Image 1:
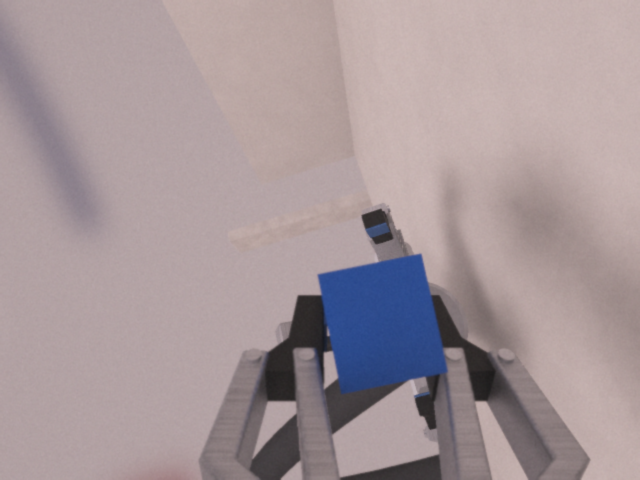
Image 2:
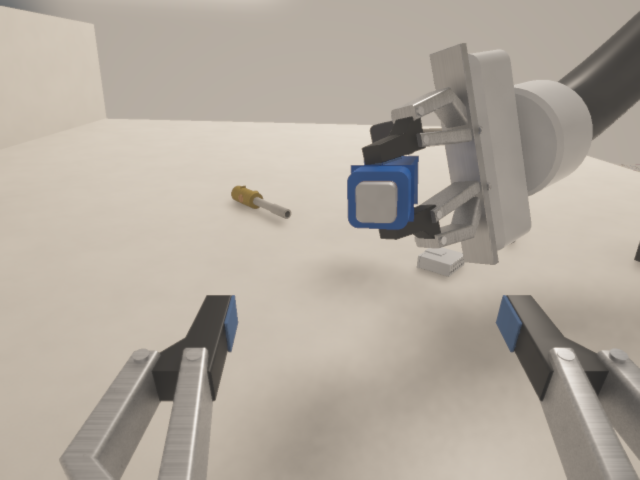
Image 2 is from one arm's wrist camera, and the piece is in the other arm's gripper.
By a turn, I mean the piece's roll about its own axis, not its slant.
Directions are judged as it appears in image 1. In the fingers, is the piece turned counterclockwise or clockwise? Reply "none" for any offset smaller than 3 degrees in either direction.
counterclockwise
